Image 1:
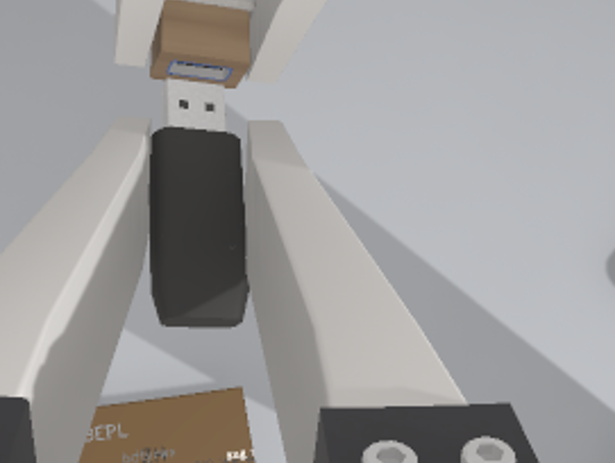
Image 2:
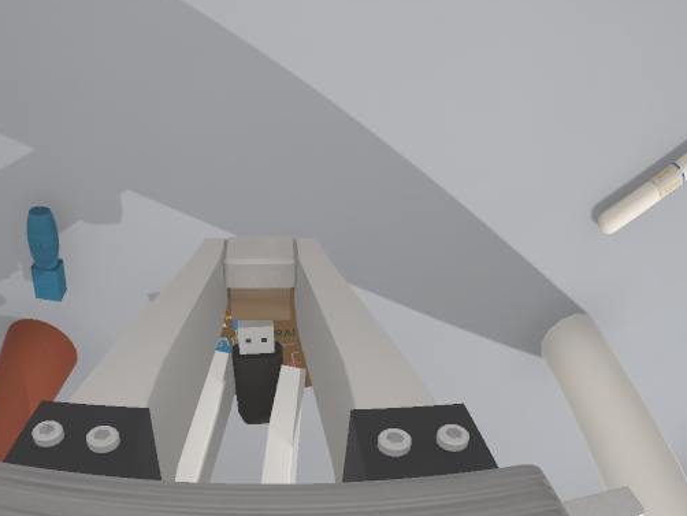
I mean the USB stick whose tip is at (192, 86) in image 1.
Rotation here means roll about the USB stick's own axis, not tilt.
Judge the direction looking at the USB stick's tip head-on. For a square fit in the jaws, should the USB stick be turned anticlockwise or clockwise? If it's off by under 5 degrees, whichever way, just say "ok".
clockwise
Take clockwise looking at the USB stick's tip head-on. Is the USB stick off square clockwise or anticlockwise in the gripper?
anticlockwise
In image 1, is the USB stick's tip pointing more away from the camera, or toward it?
away
